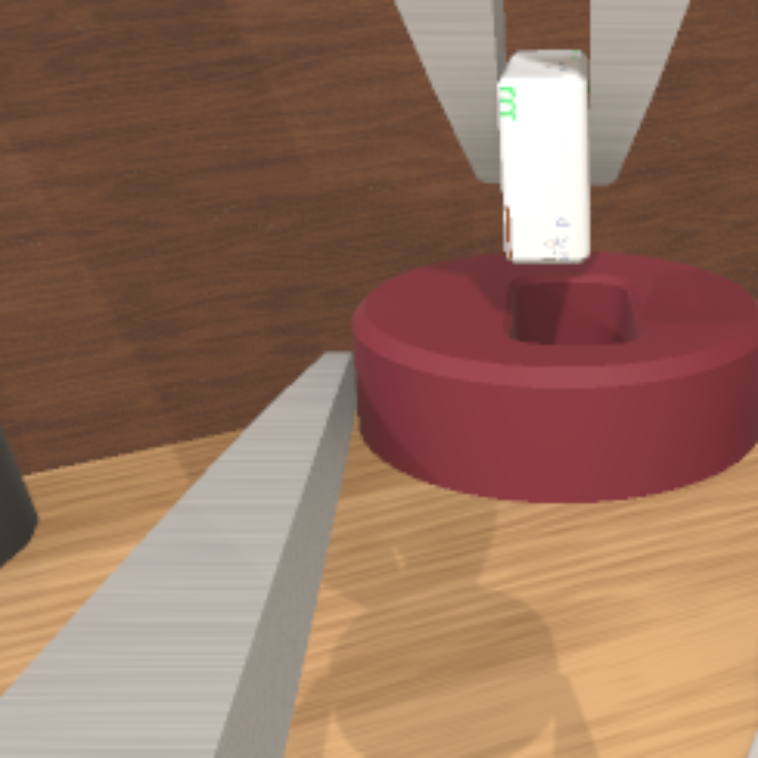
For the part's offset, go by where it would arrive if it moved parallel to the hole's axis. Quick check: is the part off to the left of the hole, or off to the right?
It's off to the left.

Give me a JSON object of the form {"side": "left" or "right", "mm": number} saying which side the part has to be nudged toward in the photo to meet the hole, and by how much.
{"side": "right", "mm": 3}

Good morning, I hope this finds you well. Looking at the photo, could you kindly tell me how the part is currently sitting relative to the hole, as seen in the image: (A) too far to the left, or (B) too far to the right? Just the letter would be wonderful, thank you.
A

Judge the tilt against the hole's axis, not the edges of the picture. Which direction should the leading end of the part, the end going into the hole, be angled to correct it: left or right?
left

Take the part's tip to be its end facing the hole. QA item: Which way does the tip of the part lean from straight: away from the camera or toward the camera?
The tip leans 4° away from the camera.
